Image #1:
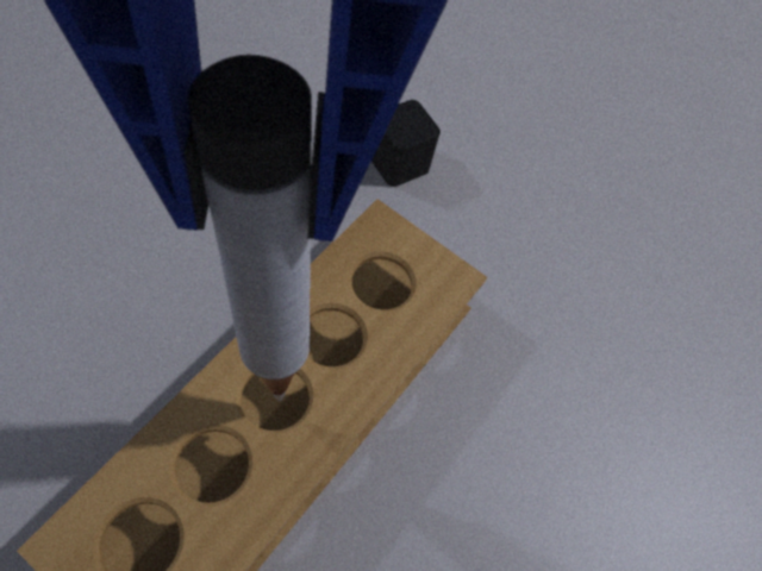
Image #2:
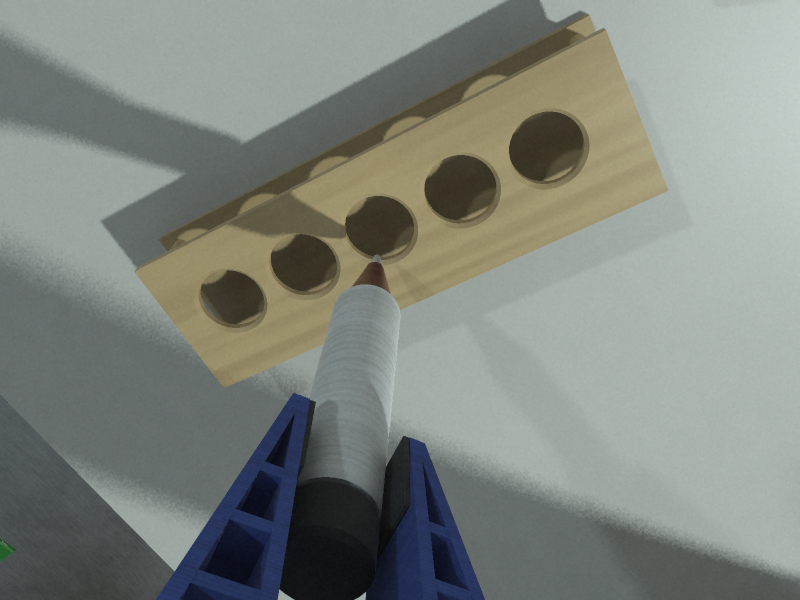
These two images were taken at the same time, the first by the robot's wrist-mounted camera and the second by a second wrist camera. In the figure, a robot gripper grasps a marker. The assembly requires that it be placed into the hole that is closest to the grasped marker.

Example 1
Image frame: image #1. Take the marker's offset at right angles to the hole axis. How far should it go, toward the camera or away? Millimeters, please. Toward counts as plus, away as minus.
-3.9 mm
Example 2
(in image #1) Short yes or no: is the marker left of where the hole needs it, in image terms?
No
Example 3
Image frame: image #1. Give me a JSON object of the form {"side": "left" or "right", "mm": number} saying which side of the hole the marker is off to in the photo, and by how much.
{"side": "right", "mm": 1.2}
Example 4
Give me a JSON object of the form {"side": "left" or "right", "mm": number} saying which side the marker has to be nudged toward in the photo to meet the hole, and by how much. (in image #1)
{"side": "left", "mm": 1.2}
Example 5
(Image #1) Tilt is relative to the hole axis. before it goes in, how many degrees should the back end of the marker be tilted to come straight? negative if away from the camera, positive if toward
+2°
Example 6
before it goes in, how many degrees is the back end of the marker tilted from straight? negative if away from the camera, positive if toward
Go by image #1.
-2°
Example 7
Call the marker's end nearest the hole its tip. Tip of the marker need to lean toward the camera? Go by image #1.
No
